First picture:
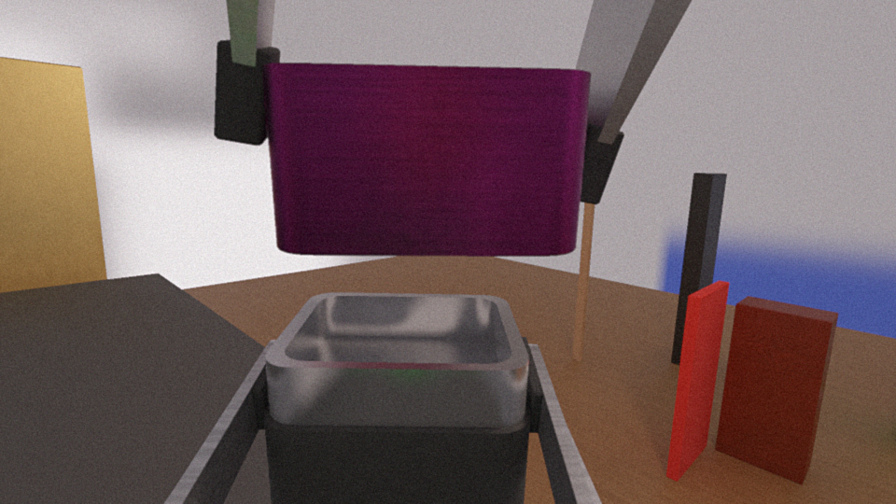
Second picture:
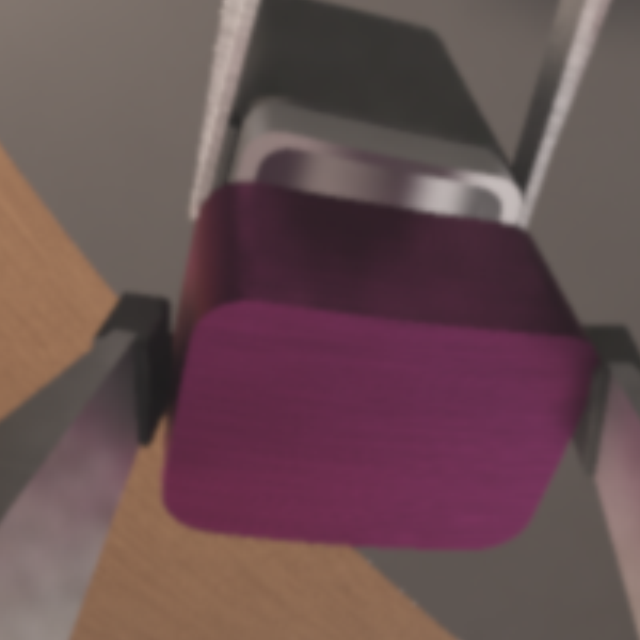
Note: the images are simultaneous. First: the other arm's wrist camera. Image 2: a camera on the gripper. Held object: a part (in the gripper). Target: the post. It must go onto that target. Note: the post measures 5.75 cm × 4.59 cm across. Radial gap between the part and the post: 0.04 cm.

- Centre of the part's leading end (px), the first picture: (428, 230)
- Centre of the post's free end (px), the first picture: (404, 324)
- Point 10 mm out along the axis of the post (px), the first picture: (404, 286)
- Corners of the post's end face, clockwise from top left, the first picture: (314, 291), (505, 295), (534, 371), (254, 366)
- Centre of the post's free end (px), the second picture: (363, 253)
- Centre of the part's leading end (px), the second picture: (350, 317)
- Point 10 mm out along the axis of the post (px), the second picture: (369, 281)
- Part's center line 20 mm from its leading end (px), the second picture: (366, 389)
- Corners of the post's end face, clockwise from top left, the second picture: (250, 124), (530, 183), (460, 357), (200, 314)
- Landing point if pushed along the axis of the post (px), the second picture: (337, 244)
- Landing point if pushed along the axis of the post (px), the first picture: (426, 326)
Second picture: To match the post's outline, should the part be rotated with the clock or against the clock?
with
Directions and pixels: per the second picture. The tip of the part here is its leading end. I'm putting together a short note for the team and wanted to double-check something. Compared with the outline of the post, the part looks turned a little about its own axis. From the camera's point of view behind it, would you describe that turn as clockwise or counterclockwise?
Counterclockwise
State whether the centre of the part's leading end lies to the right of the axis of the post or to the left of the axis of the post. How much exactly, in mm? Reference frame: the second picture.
Left, 5 mm
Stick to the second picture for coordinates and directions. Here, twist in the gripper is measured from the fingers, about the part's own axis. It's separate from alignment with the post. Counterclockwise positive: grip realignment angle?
+11.6°
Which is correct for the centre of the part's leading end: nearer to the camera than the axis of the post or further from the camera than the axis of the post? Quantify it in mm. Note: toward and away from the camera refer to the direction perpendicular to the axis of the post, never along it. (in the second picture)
Nearer, 3 mm
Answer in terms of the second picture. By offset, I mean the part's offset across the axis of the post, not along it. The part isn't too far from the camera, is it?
No, it isn't.
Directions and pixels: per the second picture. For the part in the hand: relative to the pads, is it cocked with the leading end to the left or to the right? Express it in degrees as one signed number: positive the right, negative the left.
-9.9
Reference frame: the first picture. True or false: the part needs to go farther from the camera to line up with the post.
True
